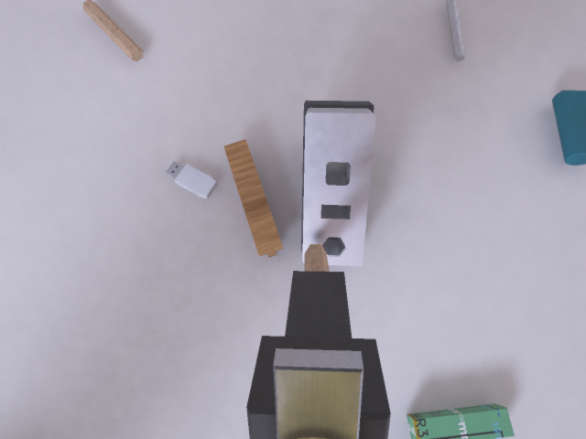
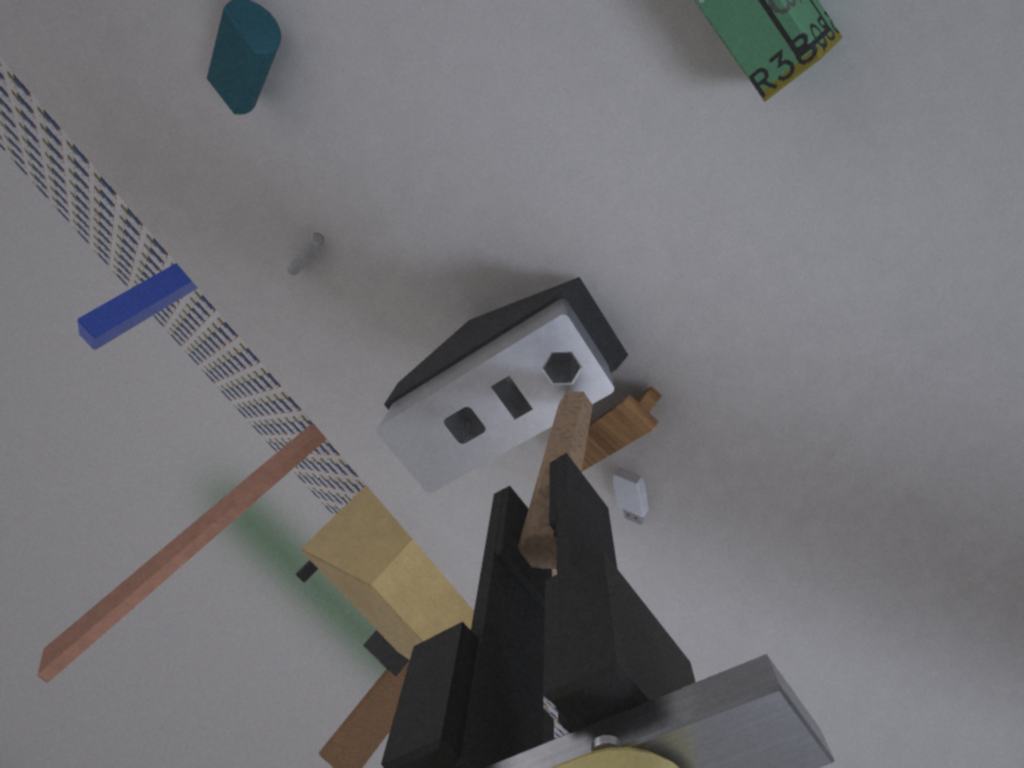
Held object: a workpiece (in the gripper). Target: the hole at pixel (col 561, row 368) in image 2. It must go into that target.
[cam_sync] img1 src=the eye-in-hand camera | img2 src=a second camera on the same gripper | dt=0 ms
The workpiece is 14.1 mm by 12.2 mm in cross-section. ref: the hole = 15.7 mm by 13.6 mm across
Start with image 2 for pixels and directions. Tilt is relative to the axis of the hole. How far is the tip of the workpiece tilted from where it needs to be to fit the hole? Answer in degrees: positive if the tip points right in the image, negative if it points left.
+8°
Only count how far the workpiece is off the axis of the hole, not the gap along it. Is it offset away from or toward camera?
Away
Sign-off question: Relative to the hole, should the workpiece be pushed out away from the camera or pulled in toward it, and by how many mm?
In toward the camera, 11.2 mm
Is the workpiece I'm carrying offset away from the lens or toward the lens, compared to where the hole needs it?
It's offset away from the lens.
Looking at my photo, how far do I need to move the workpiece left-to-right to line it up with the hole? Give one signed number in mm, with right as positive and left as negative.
-4.7 mm
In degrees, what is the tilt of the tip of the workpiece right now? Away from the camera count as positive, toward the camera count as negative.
-2°
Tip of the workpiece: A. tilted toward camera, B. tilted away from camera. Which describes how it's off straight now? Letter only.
A
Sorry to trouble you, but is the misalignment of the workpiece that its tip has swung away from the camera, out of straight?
No
